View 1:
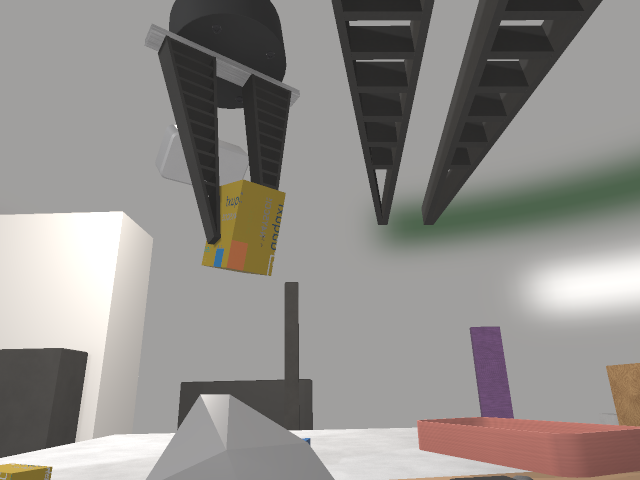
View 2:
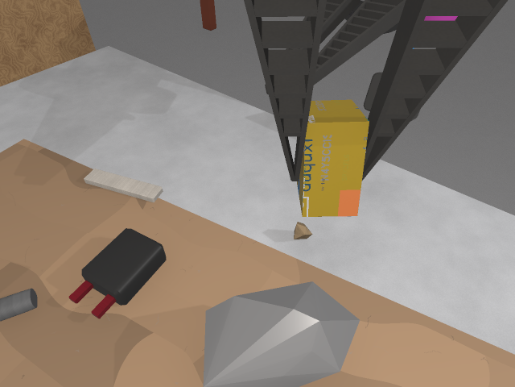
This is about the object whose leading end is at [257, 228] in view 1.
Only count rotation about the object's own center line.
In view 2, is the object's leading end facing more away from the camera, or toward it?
away
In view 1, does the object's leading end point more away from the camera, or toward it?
toward
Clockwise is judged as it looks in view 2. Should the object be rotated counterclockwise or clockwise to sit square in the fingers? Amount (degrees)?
1.7° clockwise
